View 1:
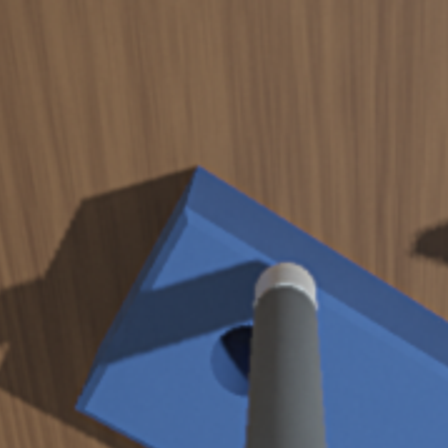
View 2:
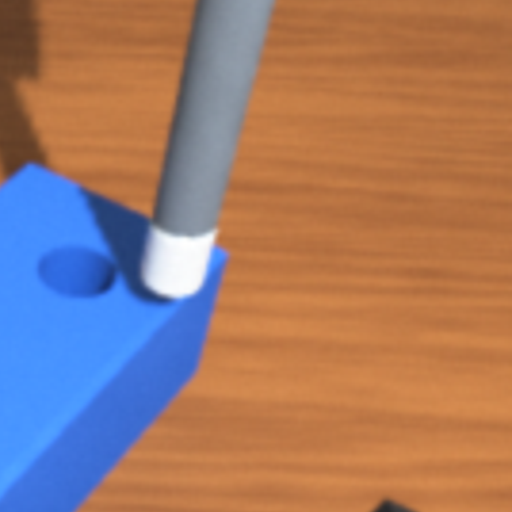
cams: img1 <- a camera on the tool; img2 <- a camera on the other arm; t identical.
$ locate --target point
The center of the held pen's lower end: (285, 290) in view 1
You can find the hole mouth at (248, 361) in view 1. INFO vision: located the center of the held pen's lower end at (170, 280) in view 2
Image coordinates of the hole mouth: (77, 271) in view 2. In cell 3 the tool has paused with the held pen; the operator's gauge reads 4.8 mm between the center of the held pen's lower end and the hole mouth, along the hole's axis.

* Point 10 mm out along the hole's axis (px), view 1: (246, 386)
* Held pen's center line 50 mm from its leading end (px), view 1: (285, 436)
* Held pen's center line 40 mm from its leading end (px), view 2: (227, 32)
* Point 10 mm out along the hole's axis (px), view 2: (84, 219)
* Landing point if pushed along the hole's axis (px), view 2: (164, 304)
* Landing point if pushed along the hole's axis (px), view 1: (285, 280)
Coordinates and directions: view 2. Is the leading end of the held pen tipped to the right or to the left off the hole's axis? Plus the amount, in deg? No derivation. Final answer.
0 deg
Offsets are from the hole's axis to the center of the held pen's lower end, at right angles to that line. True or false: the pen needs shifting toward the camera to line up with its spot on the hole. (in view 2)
False
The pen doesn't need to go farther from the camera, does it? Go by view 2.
Yes, it does.
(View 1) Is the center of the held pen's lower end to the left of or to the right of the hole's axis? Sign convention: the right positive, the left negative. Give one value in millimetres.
5.0
